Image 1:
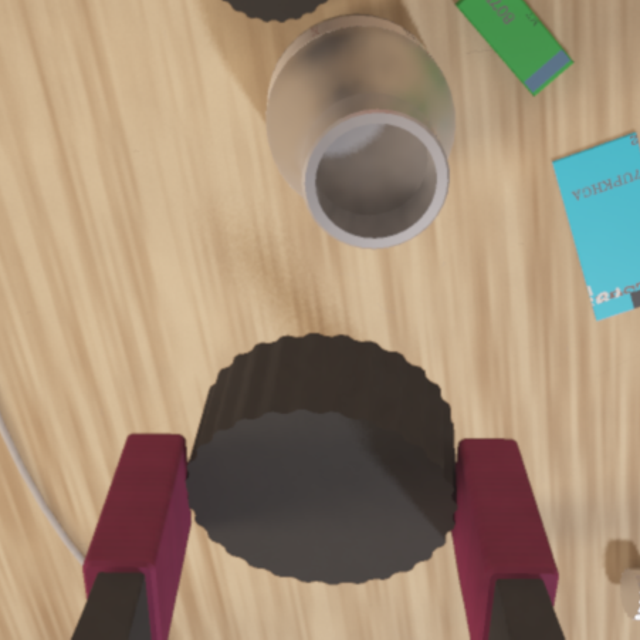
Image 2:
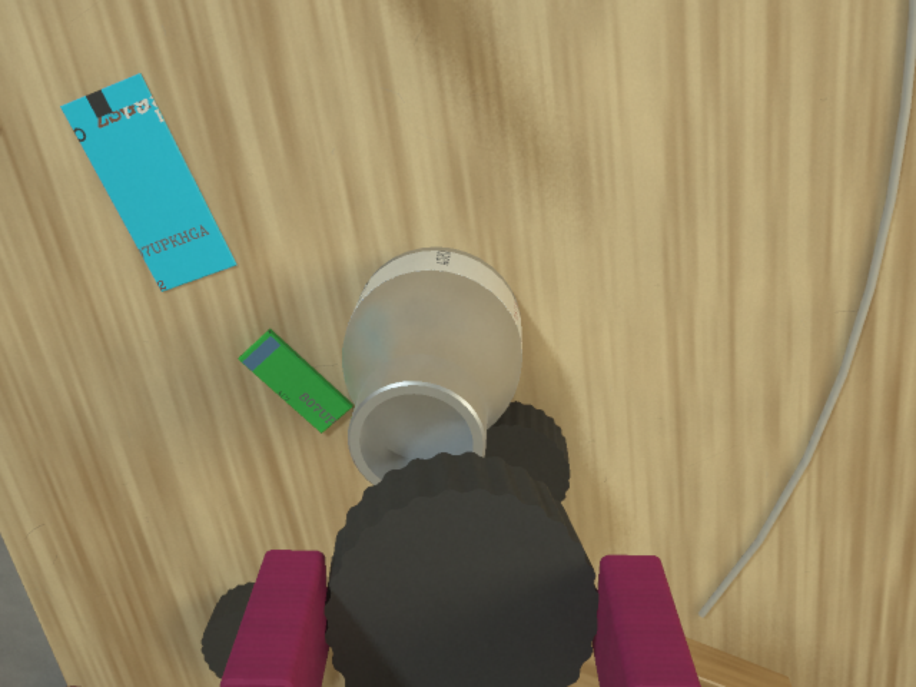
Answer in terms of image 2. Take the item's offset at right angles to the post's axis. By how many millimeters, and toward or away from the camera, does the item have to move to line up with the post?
20.0 mm away from the camera.
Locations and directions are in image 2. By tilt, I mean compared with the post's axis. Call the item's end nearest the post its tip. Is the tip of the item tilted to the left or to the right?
The tip is tilted to the left.
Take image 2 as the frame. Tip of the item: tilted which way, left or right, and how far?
6° to the left
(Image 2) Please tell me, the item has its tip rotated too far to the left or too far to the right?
Too far to the left.
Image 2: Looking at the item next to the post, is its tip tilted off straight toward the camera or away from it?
Its tip is tilted off away from the camera.
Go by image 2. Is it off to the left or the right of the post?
right
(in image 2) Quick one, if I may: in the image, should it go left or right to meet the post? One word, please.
left
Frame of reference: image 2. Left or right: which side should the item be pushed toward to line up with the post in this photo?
left
